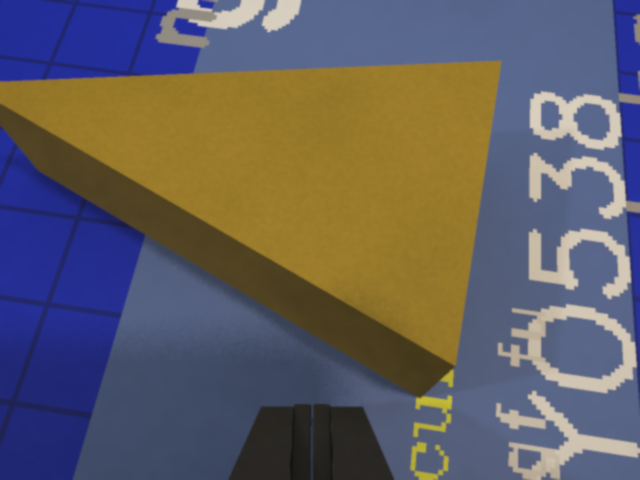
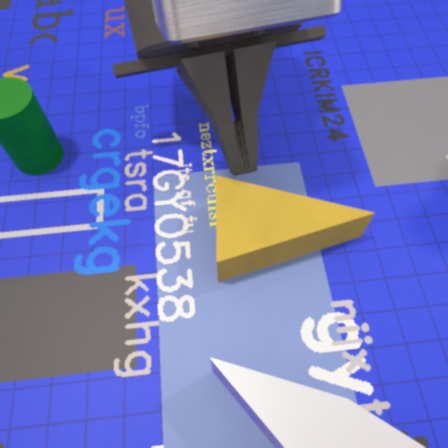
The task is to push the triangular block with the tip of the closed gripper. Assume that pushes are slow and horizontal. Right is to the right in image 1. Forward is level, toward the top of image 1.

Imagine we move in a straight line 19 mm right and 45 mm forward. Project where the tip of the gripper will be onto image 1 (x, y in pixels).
(422, 160)

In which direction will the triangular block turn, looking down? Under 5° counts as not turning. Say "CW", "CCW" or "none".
CCW
